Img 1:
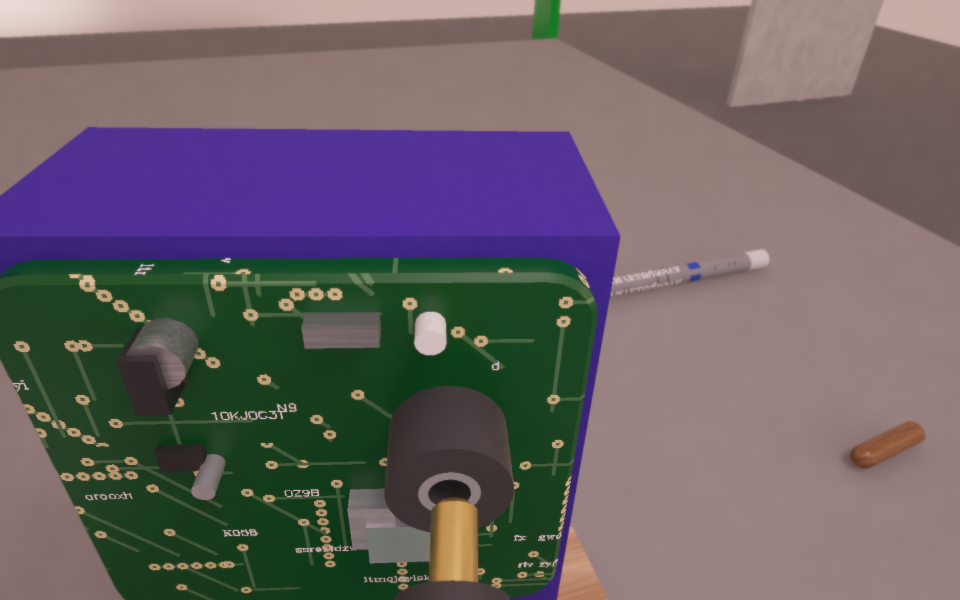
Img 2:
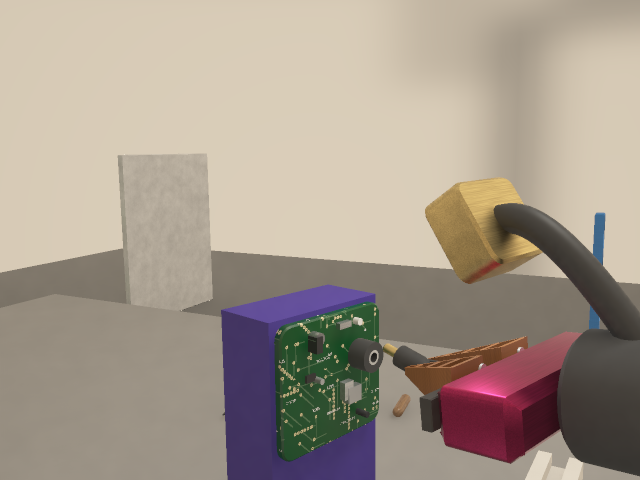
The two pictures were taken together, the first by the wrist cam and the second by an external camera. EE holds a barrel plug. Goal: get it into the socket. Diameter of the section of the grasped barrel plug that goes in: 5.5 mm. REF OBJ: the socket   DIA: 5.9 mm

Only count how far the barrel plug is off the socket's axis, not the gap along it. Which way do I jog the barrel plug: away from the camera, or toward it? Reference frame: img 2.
away

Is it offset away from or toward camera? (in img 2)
Toward

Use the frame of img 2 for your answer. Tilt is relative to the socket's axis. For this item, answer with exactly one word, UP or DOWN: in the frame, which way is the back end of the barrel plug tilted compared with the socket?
DOWN

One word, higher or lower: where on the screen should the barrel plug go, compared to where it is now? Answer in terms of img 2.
lower

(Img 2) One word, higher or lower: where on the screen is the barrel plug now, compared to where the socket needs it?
higher

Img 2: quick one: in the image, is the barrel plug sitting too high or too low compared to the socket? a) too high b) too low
a
